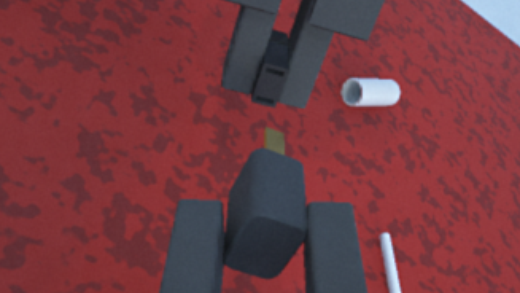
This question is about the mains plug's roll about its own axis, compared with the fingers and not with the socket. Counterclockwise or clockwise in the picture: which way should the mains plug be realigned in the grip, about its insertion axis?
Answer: counterclockwise
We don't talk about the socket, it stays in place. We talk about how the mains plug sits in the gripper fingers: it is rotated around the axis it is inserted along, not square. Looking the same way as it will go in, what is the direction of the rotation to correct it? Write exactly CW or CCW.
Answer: CCW
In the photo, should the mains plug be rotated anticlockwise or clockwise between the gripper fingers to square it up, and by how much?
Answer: It should be rotated 24° anticlockwise between the fingers.
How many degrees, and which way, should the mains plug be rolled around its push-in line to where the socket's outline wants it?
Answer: 7° counterclockwise.
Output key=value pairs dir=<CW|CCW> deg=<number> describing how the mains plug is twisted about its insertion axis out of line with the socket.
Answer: dir=CW deg=7
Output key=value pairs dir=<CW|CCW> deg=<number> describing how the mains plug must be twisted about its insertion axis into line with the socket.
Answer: dir=CCW deg=7
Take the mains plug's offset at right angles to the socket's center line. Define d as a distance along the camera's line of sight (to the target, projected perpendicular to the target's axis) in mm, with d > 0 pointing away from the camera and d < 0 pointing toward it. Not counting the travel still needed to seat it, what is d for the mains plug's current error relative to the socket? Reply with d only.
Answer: 4.6
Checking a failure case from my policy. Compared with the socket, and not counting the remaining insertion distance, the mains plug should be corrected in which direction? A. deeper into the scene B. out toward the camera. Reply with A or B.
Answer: B
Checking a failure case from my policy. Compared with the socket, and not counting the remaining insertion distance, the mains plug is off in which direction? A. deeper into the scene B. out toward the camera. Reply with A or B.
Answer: A
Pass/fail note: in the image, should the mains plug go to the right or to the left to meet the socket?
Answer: To the right
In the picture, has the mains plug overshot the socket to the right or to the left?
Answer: It has overshot to the left.
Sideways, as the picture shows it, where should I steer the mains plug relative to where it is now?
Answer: Further right
